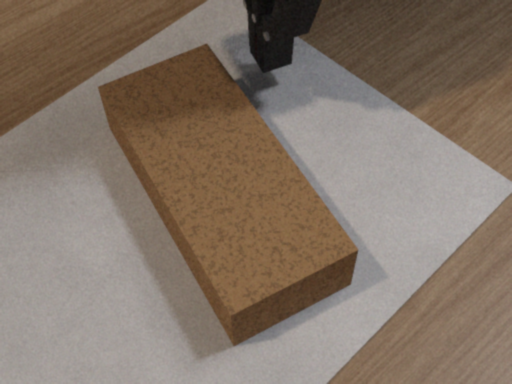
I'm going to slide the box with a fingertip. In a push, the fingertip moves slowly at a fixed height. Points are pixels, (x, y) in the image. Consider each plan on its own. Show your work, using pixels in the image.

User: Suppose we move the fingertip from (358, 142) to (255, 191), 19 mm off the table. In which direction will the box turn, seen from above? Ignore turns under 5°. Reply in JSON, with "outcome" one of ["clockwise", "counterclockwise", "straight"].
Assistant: Center of mass: (219, 181)
Looking along the push, its line passes 15 mm left of the center of mass.
Pushing on the left turns it clockwise.
Answer: {"outcome": "clockwise"}

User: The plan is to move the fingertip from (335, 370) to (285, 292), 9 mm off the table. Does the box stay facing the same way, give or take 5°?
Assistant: Center of mass: (219, 181)
The line of the push goes through the center of mass.
That leaves almost no lever to turn it.
Answer: Yes

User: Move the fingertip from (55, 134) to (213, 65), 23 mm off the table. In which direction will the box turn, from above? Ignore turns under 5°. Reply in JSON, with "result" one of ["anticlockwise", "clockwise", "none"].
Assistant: Center of mass: (219, 181)
Looking along the push, its line passes 68 mm left of the center of mass.
Pushing on the left turns it clockwise.
Answer: {"result": "clockwise"}

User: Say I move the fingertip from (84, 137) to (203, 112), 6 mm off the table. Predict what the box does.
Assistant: Center of mass: (219, 181)
Looking along the push, its line passes 57 mm left of the center of mass.
Pushing on the left turns it clockwise.
Answer: It slides, and turns clockwise by about 35° (seen from above).

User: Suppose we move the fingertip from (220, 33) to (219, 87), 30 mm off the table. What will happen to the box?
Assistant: Center of mass: (219, 181)
The line of the push goes through the center of mass.
The fingertip meets that side 62° from head-on, so it slides along it, and the force ends up right of the center of mass.
That turns it counterclockwise.
Answer: It slides, and turns counterclockwise by about 10° (seen from above).

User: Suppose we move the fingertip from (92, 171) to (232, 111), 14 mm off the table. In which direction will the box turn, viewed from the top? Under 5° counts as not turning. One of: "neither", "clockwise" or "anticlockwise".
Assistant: Center of mass: (219, 181)
Looking along the push, its line passes 41 mm left of the center of mass.
Pushing on the left turns it clockwise.
Answer: clockwise

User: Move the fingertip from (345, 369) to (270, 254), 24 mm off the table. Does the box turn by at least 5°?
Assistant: Center of mass: (219, 181)
The line of the push goes through the center of mass.
That leaves almost no lever to turn it.
Answer: No

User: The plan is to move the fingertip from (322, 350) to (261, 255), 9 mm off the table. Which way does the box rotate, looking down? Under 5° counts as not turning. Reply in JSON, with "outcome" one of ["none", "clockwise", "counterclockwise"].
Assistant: Center of mass: (219, 181)
The line of the push goes through the center of mass.
That leaves almost no lever to turn it.
Answer: {"outcome": "none"}
